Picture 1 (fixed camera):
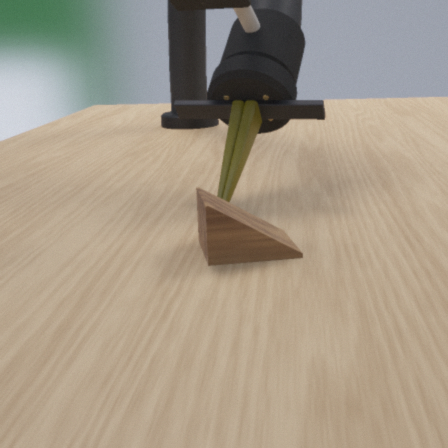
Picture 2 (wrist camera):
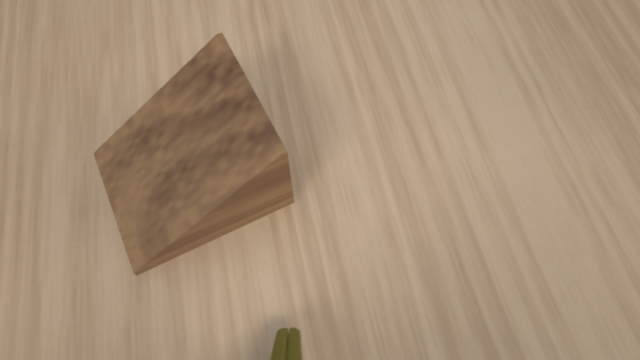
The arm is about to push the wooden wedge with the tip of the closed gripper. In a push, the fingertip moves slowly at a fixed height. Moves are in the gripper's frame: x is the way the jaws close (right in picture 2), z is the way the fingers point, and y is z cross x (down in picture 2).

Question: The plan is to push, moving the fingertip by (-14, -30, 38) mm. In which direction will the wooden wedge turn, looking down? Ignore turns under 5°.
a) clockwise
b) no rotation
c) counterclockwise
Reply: c
